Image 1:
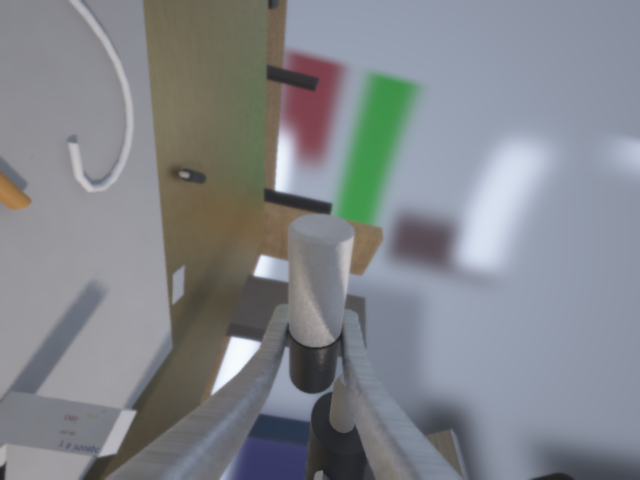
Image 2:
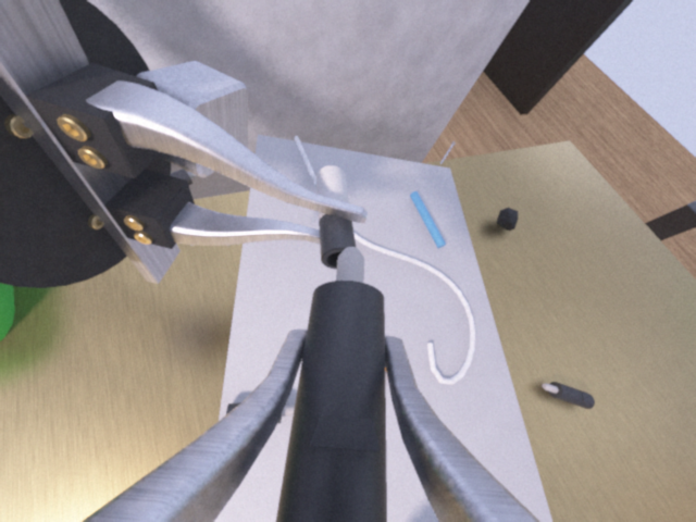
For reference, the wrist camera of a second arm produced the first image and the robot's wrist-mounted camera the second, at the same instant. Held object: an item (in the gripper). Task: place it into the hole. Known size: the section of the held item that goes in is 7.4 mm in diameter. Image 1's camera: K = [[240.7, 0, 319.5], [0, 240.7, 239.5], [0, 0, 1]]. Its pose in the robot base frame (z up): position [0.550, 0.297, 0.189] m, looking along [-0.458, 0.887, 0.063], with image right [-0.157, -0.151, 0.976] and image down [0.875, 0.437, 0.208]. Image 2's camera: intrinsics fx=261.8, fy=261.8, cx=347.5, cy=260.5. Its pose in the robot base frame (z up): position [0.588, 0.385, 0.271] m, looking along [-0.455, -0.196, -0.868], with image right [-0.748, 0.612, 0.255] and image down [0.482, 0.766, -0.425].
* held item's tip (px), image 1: [348, 379]
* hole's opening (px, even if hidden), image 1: [312, 371]
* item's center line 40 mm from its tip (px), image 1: [333, 476]
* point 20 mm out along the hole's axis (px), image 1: [309, 414]
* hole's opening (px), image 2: [339, 259]
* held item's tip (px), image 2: [351, 251]
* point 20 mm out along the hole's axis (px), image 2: [345, 319]
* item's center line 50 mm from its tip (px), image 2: [334, 481]
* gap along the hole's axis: 4.0 mm
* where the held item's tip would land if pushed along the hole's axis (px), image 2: [350, 240]
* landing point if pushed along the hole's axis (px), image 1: [350, 369]

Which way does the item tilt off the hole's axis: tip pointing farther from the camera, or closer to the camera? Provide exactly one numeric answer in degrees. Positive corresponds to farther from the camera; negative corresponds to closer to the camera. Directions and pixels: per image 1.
10

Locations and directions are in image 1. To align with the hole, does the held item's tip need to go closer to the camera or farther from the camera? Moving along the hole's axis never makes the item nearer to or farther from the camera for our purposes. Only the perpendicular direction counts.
closer

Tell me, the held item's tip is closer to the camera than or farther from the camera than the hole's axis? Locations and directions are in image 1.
farther

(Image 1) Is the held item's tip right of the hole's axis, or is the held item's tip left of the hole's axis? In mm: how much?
right, 9.6 mm

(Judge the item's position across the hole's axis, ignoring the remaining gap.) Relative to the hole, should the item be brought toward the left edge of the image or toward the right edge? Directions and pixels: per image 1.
It should be brought toward the left edge.

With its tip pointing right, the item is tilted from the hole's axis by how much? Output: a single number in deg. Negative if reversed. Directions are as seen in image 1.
0
